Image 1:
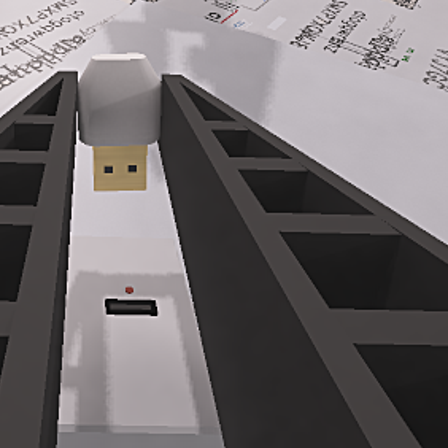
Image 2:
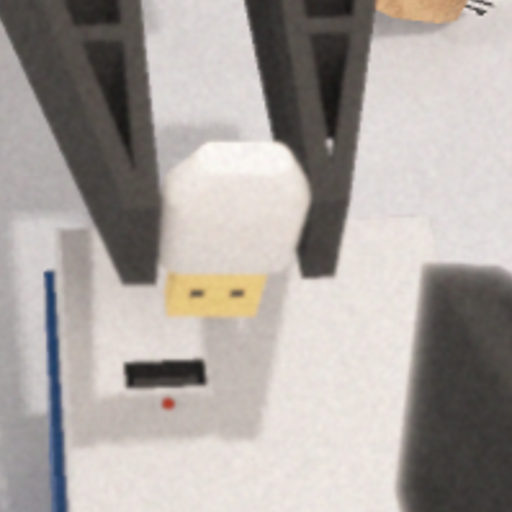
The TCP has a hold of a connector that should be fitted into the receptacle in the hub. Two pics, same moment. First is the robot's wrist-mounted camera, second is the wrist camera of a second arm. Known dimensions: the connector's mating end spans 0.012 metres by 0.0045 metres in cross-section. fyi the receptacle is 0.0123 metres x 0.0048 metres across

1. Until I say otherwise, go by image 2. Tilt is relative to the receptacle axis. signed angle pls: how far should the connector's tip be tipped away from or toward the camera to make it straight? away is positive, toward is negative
+2.0°

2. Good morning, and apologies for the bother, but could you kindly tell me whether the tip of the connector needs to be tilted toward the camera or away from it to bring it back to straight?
Away

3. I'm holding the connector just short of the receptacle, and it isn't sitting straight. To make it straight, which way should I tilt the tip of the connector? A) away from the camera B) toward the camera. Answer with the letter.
A

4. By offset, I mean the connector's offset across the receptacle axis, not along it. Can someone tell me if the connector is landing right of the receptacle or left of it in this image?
It's landing right of it.

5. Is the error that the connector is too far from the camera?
No

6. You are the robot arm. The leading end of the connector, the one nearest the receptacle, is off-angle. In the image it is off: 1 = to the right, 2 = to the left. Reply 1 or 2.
2
